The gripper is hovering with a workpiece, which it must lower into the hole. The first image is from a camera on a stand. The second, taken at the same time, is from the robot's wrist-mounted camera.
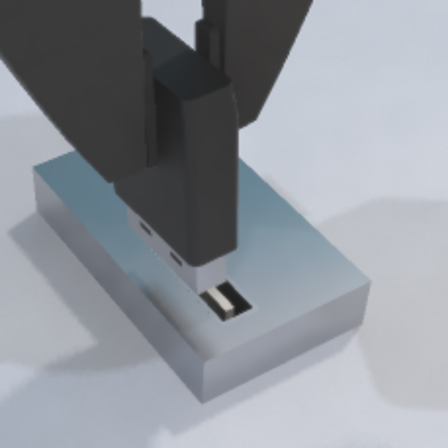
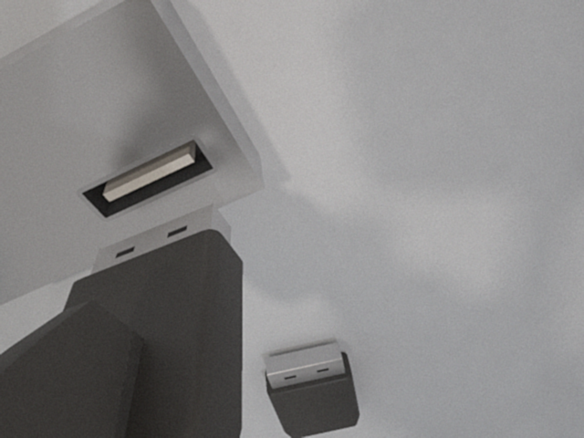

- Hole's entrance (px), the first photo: (202, 276)
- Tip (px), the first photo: (176, 253)
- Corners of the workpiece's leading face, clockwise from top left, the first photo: (128, 226), (156, 214), (226, 282), (197, 296)
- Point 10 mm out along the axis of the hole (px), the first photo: (204, 239)
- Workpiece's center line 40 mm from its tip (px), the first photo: (166, 68)
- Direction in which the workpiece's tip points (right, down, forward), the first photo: [0.05, 0.66, 0.75]
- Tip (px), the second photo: (164, 237)
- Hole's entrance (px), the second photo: (147, 180)
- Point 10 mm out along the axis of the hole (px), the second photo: (140, 212)
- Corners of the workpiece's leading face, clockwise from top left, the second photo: (99, 248), (213, 202), (231, 226), (121, 269)
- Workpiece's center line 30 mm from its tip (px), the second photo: (134, 394)
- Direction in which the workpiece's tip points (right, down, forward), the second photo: [-0.08, -0.67, 0.74]
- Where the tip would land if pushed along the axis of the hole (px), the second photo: (169, 204)
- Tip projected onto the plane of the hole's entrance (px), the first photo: (175, 291)
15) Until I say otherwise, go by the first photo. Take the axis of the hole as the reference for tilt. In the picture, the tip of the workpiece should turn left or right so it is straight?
left
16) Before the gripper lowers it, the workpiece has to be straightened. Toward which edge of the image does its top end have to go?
Right
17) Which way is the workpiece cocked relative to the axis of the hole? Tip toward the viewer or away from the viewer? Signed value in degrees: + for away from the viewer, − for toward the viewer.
-2.1
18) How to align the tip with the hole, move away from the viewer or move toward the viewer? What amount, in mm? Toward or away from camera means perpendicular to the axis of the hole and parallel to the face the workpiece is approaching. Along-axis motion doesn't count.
Away, 4 mm
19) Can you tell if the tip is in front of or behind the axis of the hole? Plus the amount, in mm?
In front, 4 mm
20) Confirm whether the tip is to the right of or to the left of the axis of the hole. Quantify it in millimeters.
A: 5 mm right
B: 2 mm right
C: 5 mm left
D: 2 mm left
C
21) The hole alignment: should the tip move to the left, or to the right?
Right
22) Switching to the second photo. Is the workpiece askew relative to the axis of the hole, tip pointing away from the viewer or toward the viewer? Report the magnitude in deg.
Toward, 3.3 degrees
